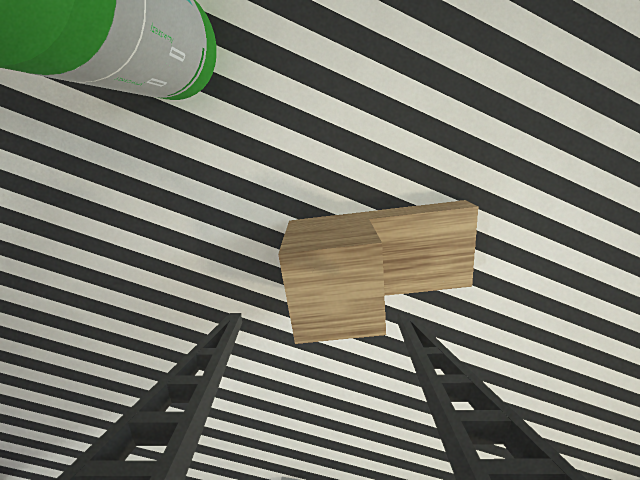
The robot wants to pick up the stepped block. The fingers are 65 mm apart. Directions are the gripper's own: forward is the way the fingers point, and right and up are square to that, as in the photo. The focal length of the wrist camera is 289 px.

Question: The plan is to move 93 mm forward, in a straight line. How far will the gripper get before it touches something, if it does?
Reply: About 62 mm

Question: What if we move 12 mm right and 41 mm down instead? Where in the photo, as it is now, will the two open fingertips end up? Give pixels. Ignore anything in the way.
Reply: [275, 390] and [414, 390]

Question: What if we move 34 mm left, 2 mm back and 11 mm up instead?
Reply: [151, 297] and [315, 297]

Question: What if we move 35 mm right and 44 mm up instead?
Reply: [327, 215] and [506, 215]

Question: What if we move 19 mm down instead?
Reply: [246, 353] and [393, 352]

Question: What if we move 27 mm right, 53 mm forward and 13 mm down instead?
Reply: [311, 281] and [418, 281]
